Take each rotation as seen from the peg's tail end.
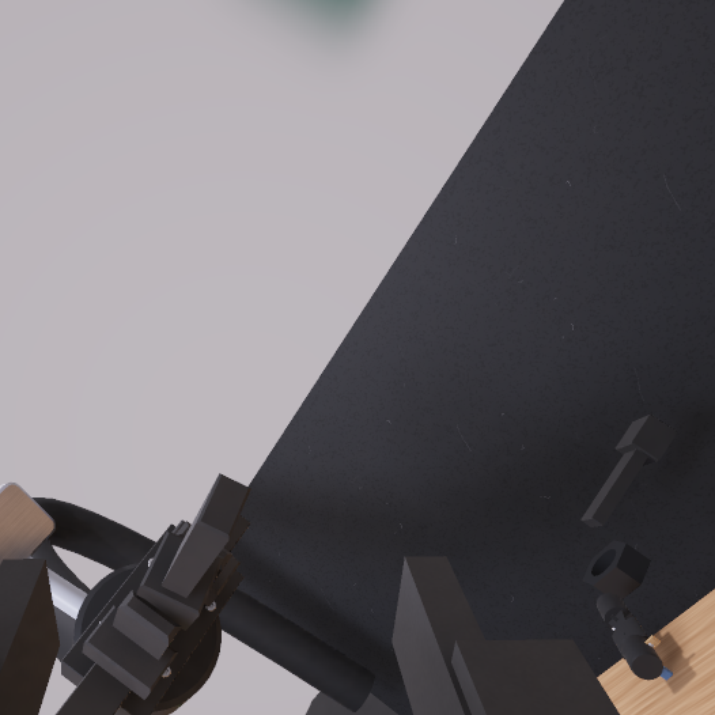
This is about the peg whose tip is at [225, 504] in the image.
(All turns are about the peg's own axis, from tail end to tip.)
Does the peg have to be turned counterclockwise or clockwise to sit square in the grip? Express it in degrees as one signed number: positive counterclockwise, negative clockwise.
12
